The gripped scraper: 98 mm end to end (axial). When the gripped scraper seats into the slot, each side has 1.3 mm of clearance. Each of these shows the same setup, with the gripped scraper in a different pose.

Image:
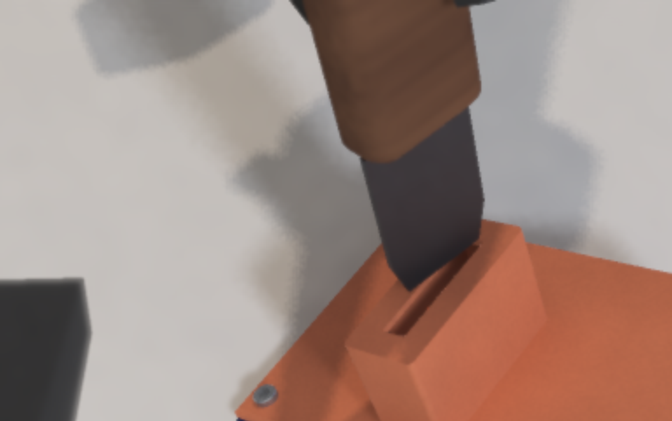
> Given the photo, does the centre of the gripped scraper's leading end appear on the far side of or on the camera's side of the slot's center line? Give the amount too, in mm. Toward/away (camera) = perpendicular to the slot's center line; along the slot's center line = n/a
far side, 4.0 mm
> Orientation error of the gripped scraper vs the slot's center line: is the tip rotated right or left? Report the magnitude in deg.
left, 5°
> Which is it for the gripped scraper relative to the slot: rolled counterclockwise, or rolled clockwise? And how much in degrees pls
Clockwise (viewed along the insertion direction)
clockwise, 14°
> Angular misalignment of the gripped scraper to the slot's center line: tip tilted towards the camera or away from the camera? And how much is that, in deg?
away, 6°
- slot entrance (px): (433, 285)
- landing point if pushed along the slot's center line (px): (444, 266)

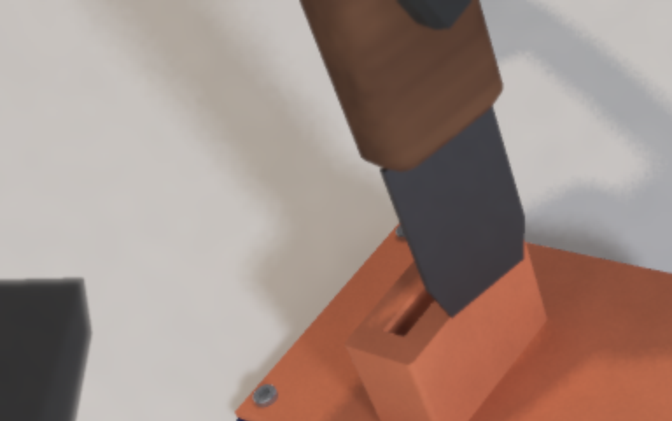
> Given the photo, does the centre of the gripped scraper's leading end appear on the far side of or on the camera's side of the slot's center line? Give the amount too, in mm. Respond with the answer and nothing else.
camera's side, 9.9 mm
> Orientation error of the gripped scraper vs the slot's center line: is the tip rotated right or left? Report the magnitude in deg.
0°
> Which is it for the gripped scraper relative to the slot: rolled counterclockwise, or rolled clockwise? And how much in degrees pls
clockwise, 13°
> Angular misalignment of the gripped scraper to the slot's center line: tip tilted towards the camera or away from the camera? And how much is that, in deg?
towards, 2°
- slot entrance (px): (433, 285)
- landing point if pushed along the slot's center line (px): (491, 301)

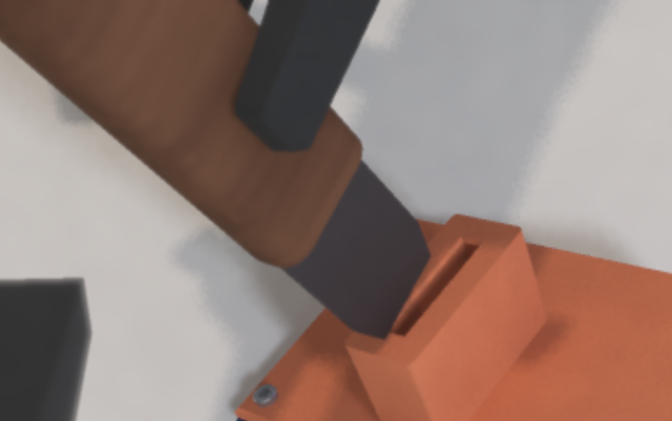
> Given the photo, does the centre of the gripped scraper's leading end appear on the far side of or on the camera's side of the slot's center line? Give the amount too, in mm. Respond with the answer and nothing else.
camera's side, 4.8 mm
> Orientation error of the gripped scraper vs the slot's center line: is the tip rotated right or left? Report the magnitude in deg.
right, 15°
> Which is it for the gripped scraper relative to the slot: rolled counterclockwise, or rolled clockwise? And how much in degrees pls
clockwise, 3°
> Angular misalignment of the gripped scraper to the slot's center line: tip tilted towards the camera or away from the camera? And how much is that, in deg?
away, 13°
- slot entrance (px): (433, 285)
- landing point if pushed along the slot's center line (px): (412, 312)

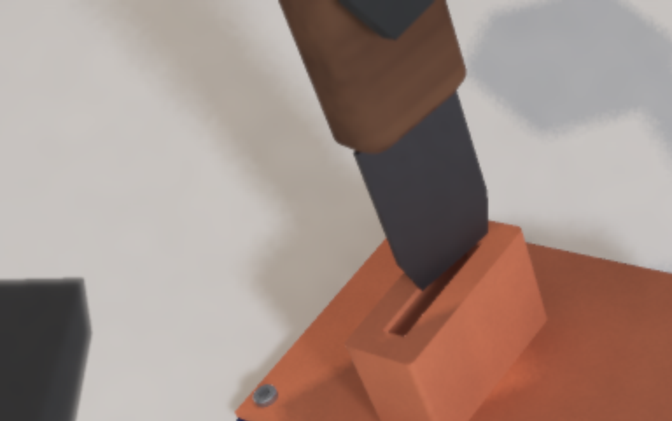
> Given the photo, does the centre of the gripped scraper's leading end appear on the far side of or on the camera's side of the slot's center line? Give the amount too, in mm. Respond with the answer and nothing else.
far side, 4.2 mm
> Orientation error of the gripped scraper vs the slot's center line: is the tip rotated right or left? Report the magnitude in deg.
0°
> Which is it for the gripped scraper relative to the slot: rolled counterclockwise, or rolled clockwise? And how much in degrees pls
clockwise, 11°
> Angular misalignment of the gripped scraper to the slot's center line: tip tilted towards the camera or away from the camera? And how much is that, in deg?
0°
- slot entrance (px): (433, 285)
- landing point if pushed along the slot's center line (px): (454, 262)

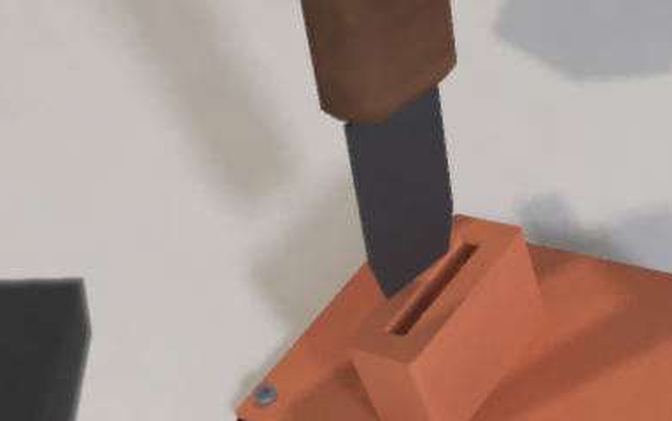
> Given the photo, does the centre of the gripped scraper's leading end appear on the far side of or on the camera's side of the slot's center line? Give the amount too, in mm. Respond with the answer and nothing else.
camera's side, 5.7 mm
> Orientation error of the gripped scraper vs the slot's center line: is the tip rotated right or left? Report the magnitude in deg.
left, 11°
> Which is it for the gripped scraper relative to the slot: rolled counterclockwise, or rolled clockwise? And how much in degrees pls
0°
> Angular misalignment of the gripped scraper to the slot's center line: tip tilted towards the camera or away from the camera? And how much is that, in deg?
towards, 8°
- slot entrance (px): (433, 285)
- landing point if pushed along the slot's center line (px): (430, 308)

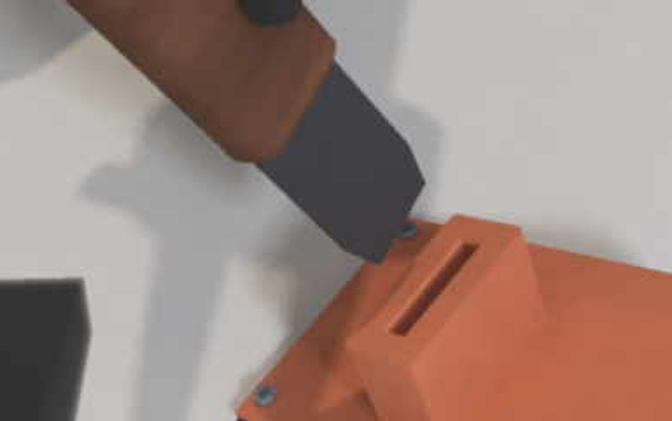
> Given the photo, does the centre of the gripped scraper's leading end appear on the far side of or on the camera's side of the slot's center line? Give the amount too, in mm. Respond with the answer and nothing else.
far side, 4.2 mm
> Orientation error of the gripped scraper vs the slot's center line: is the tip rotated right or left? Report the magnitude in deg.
right, 18°
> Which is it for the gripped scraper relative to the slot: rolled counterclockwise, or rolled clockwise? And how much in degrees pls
clockwise, 2°
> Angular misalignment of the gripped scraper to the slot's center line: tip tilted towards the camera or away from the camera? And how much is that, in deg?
away, 4°
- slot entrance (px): (433, 285)
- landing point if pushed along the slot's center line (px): (421, 275)

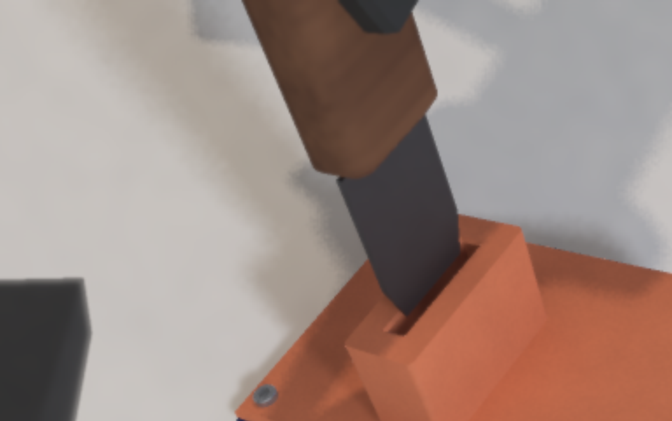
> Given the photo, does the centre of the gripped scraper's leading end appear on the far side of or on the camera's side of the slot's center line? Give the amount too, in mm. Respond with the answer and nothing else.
0.0 mm
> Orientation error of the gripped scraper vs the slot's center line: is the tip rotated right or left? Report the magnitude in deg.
0°
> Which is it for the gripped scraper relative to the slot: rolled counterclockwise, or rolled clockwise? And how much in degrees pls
0°
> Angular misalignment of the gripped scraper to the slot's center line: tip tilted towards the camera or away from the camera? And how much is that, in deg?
0°
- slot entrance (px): (433, 285)
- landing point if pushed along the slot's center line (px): (433, 285)

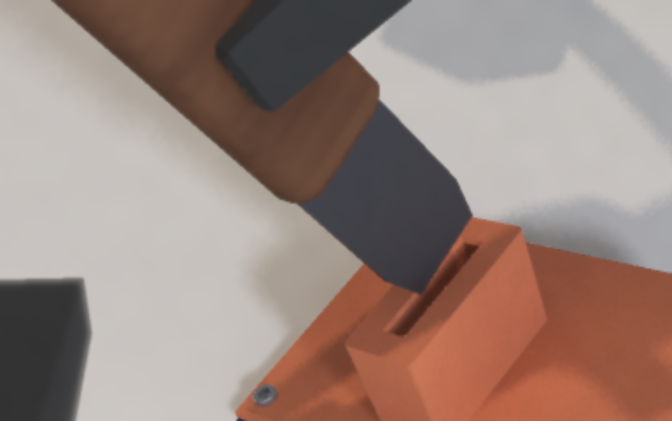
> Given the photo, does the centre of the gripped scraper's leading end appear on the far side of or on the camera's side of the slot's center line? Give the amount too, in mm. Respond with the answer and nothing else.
far side, 3.3 mm
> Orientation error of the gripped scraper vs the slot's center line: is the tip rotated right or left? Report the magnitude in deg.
right, 21°
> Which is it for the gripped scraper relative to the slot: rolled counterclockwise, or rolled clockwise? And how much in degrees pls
clockwise, 10°
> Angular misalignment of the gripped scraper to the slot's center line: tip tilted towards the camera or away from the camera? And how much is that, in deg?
away, 3°
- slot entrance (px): (433, 285)
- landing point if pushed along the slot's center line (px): (450, 267)
